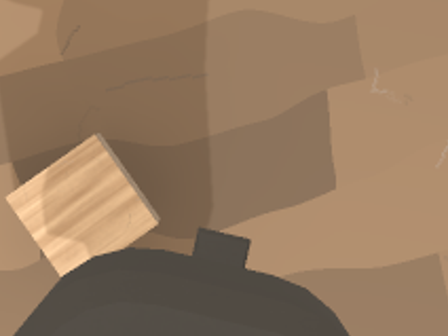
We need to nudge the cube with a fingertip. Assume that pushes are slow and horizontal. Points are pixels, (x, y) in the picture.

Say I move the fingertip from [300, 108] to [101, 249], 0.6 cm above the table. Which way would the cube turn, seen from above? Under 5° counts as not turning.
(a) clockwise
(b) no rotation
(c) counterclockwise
a
